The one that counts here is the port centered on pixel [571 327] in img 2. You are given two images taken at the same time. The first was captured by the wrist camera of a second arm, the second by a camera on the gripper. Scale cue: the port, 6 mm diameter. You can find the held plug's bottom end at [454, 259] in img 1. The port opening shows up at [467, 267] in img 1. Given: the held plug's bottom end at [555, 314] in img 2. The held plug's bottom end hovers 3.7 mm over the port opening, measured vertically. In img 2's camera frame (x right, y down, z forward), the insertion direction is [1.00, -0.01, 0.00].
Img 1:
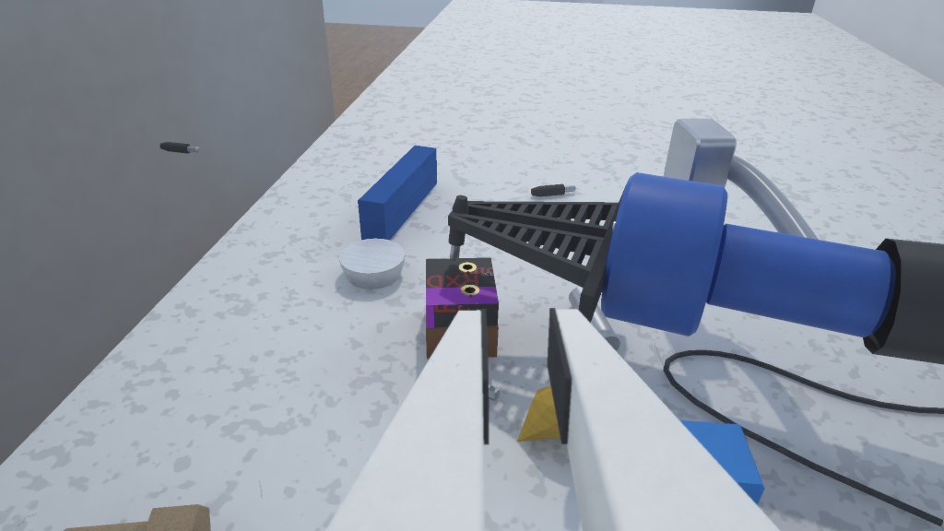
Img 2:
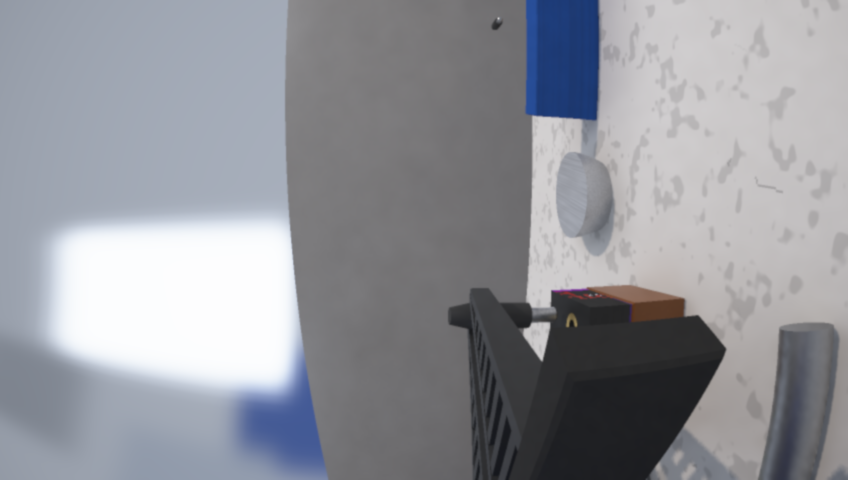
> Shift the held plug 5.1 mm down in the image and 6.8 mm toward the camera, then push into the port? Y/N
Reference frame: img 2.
No. Swing the held plug's rear end 7° away from the camera, pivoting on its tip. Then make that move, and slide it straight in.
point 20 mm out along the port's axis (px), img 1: [468, 237]
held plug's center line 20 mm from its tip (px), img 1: [457, 228]
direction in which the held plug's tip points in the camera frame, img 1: [-0.12, 0.86, 0.49]
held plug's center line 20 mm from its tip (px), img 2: [503, 315]
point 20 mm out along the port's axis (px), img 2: [517, 331]
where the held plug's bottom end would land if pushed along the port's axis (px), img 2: [564, 314]
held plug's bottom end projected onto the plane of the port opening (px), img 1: [454, 264]
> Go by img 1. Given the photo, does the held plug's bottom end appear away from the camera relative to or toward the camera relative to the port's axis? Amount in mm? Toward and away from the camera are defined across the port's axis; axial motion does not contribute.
2.9 mm away
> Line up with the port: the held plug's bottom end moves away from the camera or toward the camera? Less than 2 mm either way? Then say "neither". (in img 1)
toward
